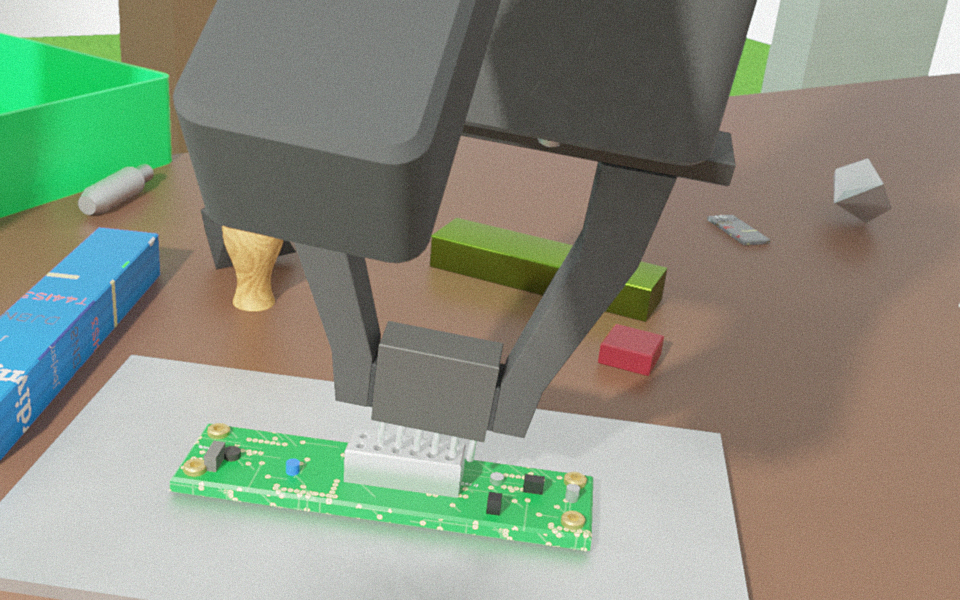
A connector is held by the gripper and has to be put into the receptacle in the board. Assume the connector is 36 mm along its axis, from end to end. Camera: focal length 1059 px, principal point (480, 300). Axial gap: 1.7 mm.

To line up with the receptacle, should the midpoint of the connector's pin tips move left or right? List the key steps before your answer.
Leading end at (427, 444), receptacle at (406, 446)
Gap along the axis ≈ 1.7 mm
Pushed straight in, it lands at (426, 449)
Its miss has a component of 20.2 px right
Scale that way ≈ 3.56 px/mm
Offset = 20.2 / 3.56 = 5.7 mm
So: Left
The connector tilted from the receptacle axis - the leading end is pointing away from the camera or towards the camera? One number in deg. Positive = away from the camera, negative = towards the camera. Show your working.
If it were straight, the connector would be seen about 57° from end-on
It's seen about 47° from end-on
Its upper end leans 57 - 47 = 10° towards the camera, so its leading end points away from the camera
So: 10
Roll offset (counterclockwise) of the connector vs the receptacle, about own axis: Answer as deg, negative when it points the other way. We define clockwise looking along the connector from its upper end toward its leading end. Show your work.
Across its leading end, its midline runs from (382, 435) to (471, 453)
Matched to the receptacle, that would run from (382, 435) to (471, 453)
So it's rolled about 0°
So: 0
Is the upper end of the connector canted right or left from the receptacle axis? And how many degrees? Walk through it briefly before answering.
Leading end at (427, 444)
30 mm back along its center line: (439, 361)
If it were straight, that would be at (434, 350)
The difference has a component of 6.1 px right
At about 3.75 px/mm, that's 6.1 / 3.75 = 1.6 mm
Its upper end leans asin(1.6 / 30) = 3° that way, so its leading end points left
So: 3 degrees right
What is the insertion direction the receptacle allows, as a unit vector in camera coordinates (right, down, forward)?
[-0.09, 0.90, 0.42]
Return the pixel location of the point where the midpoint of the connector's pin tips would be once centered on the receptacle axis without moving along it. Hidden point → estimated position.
(406, 441)
